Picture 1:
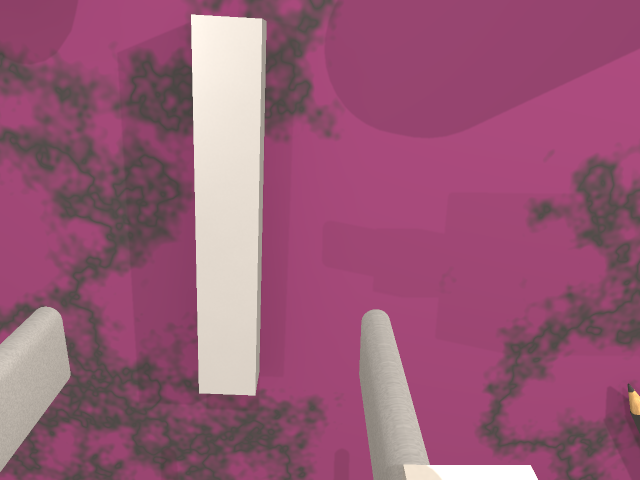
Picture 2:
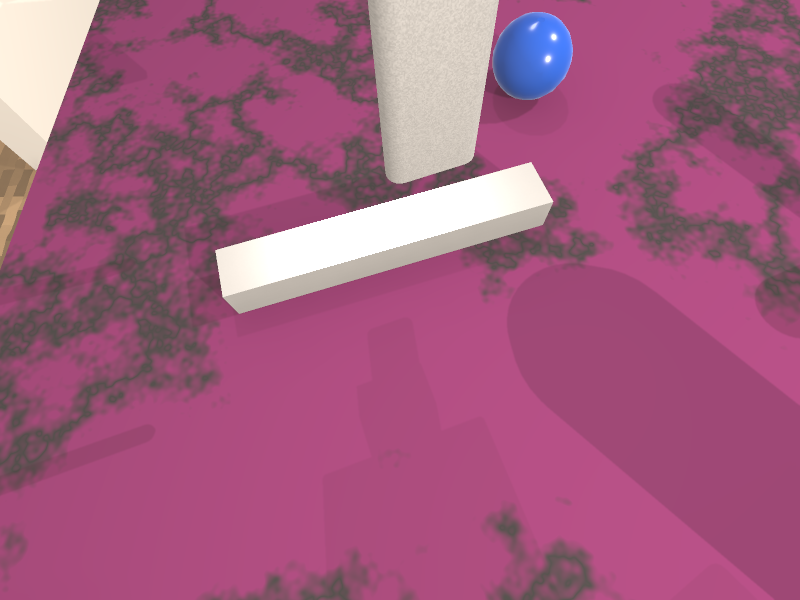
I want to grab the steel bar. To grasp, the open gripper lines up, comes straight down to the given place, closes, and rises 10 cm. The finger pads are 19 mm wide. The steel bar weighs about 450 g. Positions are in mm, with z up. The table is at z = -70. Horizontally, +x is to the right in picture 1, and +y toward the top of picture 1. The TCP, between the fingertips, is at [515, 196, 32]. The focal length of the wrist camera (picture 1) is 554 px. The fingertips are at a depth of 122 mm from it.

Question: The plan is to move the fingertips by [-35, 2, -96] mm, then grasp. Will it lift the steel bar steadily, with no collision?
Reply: No

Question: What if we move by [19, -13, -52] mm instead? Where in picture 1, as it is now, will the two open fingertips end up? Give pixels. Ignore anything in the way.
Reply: [203, 296] and [404, 297]

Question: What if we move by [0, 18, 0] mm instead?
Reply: [55, 267] and [360, 270]

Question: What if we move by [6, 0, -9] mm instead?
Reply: [111, 323] and [383, 325]
